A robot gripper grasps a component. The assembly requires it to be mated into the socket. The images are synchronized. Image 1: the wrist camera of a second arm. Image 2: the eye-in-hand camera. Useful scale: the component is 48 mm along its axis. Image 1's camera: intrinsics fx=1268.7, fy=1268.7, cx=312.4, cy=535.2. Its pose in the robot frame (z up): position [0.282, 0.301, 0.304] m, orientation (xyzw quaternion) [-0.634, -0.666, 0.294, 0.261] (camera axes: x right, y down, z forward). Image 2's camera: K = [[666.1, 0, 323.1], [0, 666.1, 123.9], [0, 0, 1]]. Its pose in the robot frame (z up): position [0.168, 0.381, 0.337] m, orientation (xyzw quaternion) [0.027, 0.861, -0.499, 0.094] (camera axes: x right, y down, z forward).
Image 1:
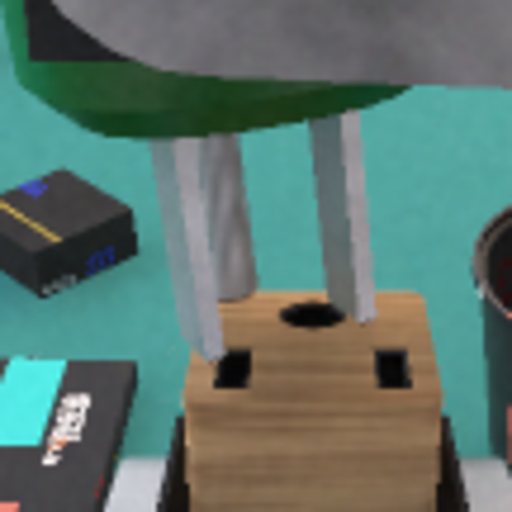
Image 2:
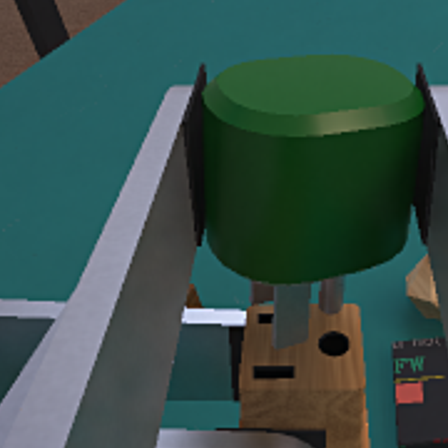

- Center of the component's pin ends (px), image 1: x=255, y=314
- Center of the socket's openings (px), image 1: x=312, y=342
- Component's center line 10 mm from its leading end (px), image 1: x=239, y=193
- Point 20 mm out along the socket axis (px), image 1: x=312, y=95
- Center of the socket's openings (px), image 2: x=302, y=344
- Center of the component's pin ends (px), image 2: x=302, y=315
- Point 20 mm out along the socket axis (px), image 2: x=301, y=263
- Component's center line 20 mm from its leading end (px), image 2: x=307, y=227
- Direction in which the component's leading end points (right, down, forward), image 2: [-0.06, 0.91, 0.42]
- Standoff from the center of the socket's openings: 2.5 mm
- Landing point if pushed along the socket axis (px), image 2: x=302, y=324
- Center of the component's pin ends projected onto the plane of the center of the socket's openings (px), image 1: x=256, y=342
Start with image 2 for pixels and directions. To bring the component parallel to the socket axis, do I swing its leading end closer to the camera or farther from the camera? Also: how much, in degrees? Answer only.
6° farther
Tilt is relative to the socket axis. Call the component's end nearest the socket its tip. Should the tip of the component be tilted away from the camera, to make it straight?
Yes
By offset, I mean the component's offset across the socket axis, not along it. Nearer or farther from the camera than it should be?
farther
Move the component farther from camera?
No
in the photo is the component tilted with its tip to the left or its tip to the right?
left
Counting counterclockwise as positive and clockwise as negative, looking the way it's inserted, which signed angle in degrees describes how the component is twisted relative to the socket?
23°
